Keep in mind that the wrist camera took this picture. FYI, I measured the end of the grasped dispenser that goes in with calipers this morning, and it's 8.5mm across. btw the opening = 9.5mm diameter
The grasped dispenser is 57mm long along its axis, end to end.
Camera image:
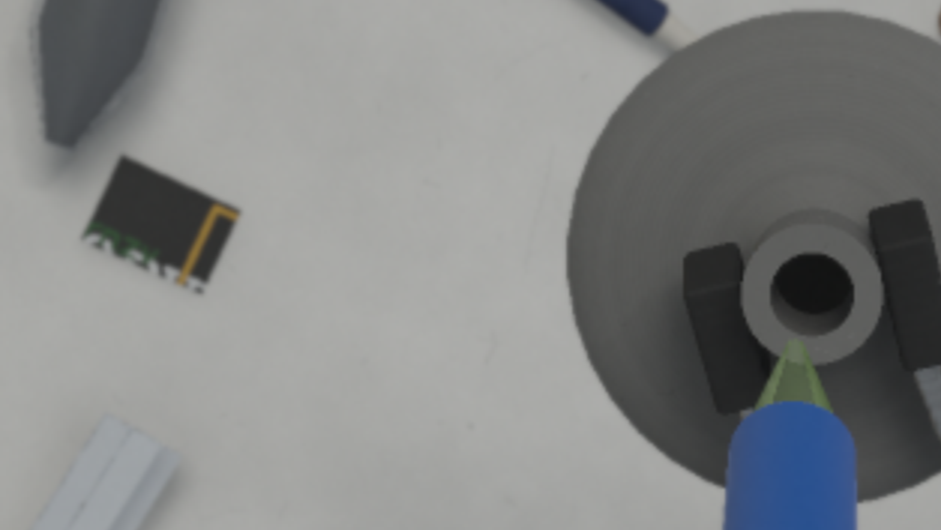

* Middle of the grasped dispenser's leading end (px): [795, 347]
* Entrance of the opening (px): [811, 294]
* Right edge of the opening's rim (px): [854, 294]
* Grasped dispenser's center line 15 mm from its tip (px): [792, 433]
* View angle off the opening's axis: 7.8 deg
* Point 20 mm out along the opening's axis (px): [808, 321]
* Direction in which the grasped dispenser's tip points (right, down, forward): [0.00, -0.51, 0.86]
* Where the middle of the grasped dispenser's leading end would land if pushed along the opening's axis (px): [806, 278]

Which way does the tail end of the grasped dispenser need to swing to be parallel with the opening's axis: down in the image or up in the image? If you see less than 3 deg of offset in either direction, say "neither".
Up

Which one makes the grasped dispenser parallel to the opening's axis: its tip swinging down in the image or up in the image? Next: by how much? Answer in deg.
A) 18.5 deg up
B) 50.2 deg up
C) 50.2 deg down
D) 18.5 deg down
D

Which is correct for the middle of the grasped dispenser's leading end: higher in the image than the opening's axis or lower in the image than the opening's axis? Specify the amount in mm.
1.8 mm higher

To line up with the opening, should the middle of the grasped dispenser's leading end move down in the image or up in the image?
Down
